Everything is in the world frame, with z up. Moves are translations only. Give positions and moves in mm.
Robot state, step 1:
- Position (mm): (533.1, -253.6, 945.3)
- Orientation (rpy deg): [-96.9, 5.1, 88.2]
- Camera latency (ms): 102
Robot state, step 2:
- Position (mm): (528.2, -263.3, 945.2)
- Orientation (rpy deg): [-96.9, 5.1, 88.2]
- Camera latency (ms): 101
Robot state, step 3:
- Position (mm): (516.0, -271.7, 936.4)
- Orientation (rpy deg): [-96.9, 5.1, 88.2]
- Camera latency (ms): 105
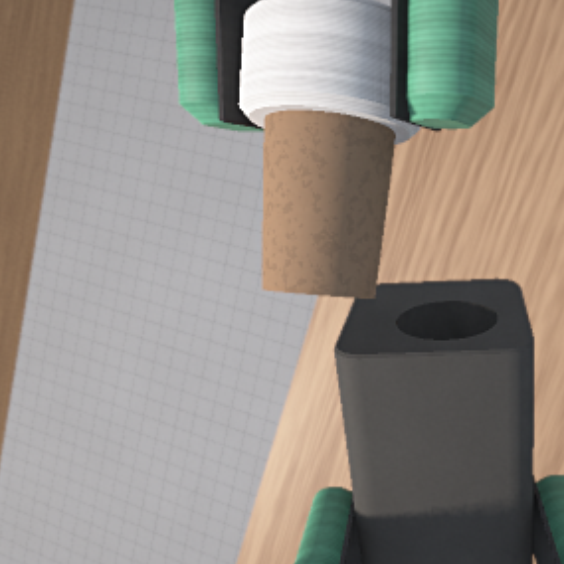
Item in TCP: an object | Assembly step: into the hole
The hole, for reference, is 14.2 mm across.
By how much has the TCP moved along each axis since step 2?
(-12.2, -8.4, -8.8)

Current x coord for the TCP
516.0 mm
